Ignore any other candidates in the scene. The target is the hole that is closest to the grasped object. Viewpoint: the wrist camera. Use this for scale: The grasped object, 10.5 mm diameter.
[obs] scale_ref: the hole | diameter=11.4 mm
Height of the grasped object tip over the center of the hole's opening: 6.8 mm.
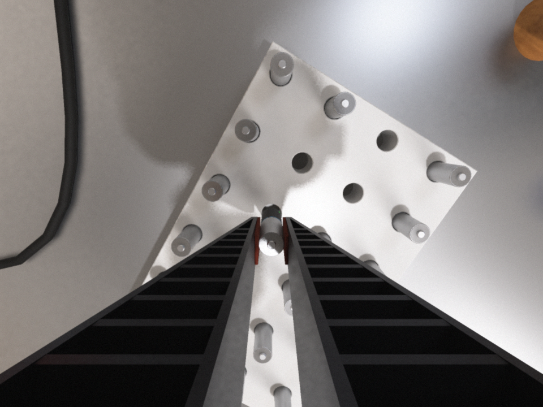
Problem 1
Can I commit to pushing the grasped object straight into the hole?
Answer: Yes. It's lined up and straight, so slide it straight in.
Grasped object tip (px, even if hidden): [271, 216]
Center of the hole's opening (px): [271, 214]
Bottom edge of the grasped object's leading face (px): [271, 225]
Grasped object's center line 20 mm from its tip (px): [271, 227]
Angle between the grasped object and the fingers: 0°
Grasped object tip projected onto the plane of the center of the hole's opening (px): [271, 213]
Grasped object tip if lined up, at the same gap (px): [271, 217]
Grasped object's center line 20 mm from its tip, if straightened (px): [271, 227]
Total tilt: 0°
